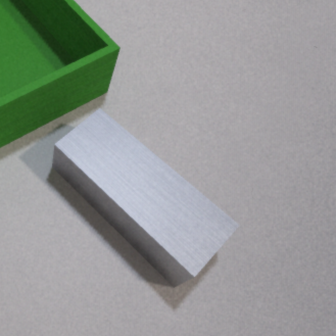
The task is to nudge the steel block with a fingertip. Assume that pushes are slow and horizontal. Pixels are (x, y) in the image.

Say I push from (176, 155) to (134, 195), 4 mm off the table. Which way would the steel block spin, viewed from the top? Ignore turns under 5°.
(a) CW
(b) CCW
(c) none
c
